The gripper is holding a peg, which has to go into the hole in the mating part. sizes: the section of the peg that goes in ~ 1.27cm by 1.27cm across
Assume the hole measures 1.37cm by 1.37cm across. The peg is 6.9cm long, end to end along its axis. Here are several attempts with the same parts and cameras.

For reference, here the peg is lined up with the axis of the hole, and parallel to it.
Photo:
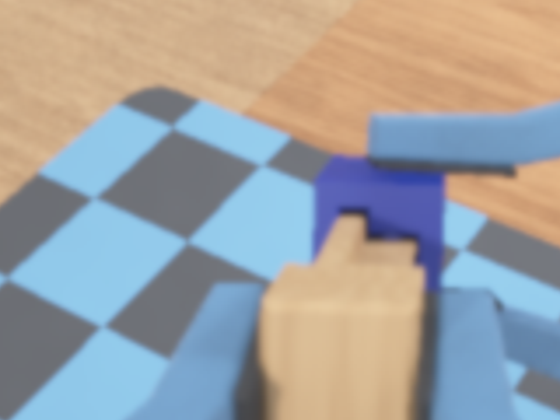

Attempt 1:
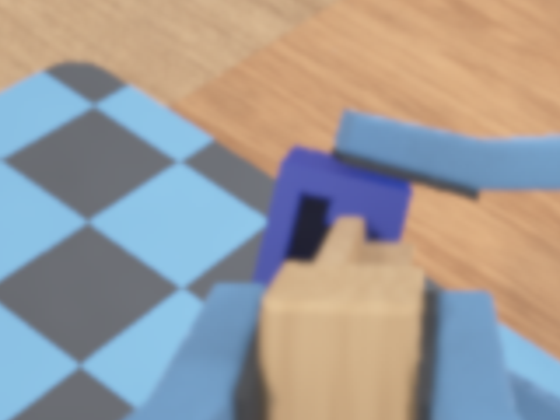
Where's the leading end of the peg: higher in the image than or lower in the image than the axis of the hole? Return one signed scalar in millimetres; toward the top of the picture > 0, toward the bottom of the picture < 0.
-2.2

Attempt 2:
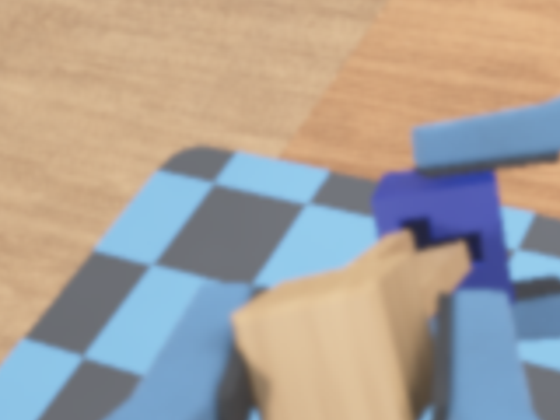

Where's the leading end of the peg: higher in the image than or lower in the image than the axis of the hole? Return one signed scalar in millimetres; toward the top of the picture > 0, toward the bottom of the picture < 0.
0.8

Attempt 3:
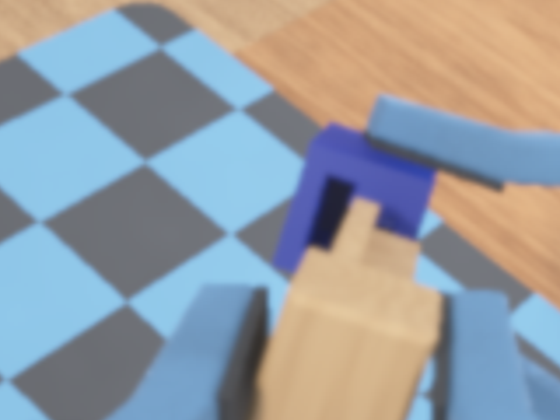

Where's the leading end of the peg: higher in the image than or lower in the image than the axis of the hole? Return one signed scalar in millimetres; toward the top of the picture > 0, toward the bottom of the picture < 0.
-2.1
